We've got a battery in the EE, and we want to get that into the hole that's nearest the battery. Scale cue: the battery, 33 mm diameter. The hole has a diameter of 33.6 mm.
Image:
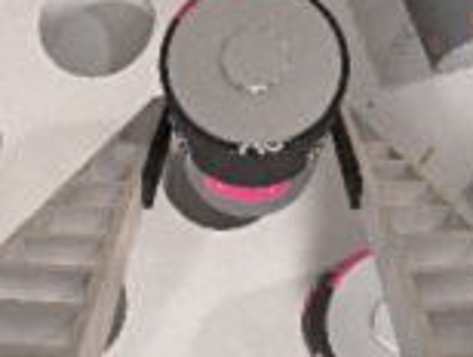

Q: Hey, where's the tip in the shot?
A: [249, 152]
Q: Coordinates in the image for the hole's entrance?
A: [223, 166]
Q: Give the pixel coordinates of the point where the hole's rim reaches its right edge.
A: [288, 166]
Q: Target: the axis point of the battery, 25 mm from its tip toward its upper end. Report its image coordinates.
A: [251, 122]
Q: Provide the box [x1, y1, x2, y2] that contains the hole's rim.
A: [159, 104, 287, 230]
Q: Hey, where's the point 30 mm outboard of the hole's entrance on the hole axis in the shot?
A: [220, 137]
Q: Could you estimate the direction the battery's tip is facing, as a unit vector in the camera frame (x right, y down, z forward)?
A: [-0.02, 0.37, 0.93]
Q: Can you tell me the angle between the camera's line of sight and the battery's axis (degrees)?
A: 15
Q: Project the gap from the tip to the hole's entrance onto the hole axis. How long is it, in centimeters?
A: Hard to tell when looking along the axis: probably 0.00 to 1.80 cm. A look from the side would settle it.
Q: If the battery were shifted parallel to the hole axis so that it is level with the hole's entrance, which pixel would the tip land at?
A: [249, 159]
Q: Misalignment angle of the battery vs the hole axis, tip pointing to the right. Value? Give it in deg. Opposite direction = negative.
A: 0
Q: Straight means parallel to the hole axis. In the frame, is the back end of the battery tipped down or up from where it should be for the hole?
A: up
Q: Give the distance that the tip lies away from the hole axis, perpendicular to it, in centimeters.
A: 0.69
